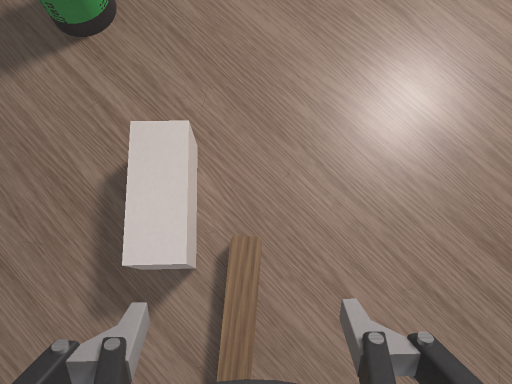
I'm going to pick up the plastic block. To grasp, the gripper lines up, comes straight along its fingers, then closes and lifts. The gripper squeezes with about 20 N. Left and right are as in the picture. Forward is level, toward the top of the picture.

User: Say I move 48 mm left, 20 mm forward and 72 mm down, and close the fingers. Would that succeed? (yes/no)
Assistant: yes

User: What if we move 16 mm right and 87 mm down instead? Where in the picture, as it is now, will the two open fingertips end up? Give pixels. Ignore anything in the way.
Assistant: (213, 304) and (331, 302)

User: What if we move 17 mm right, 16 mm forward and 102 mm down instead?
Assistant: (218, 276) and (327, 275)
